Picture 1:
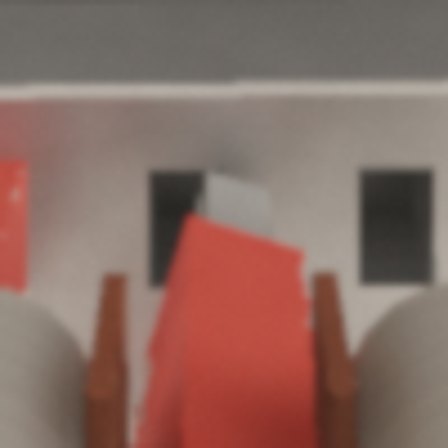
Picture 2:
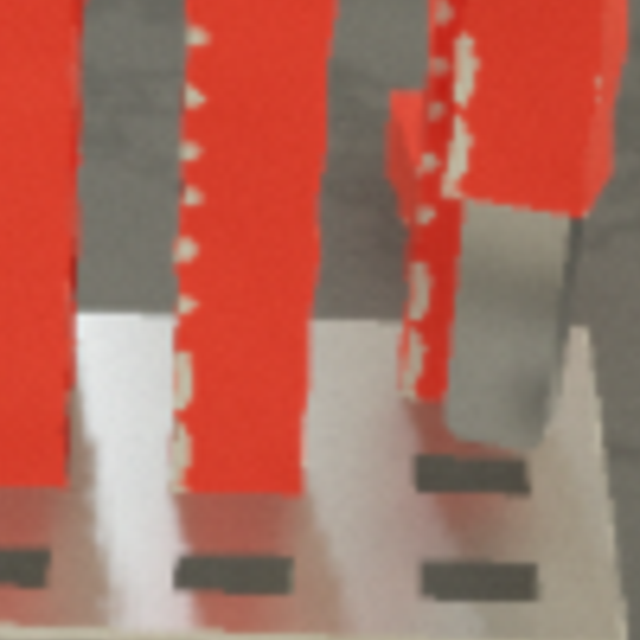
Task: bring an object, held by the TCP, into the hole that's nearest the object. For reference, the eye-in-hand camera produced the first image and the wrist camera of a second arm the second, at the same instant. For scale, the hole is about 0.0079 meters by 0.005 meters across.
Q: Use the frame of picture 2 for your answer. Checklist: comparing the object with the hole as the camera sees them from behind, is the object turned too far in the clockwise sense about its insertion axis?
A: Yes
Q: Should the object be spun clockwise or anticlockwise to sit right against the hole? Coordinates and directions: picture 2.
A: anticlockwise
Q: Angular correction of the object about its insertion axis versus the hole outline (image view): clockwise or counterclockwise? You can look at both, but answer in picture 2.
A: counterclockwise
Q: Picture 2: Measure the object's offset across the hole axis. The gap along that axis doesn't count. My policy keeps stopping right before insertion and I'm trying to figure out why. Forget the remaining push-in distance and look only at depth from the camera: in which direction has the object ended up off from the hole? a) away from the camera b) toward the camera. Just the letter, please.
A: b
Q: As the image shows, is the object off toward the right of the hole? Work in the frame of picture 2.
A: Yes
